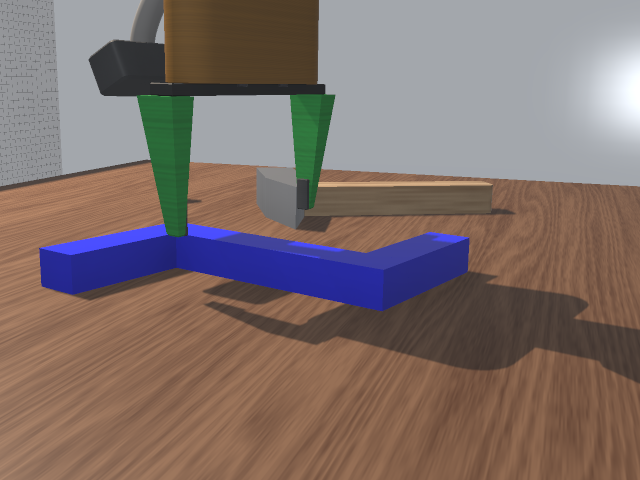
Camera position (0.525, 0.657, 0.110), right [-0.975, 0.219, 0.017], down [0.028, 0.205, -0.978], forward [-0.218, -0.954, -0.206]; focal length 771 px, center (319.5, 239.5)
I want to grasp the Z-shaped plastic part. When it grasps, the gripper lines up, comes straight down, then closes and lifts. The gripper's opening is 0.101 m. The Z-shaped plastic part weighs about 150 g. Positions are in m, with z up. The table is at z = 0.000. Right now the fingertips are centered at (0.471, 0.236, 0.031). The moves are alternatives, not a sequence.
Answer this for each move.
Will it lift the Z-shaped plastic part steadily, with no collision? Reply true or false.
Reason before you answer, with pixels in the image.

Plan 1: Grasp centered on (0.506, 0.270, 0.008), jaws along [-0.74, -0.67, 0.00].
Open fingertips: (108, 300) and (250, 260)
Their height above the table: 0.008 m
Way in: a finger hits the Z-shaped plastic part at (257, 239).
Answer: false

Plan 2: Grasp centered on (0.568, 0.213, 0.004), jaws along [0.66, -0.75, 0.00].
Open fingertips: (17, 251) and (129, 279)
Their height above the table: 0.004 m
Way in: clear.
The fingers overlap it by 0.017 m from their tips.
Width at the pads: 0.026 m
Once gripped, the pads press on it about 5° from head-on.
Weight: about 150 g
Center of mass: (266, 260), 0.088 m horizontally from the middle of where it's gripped
The pads can hold that.
Answer: true
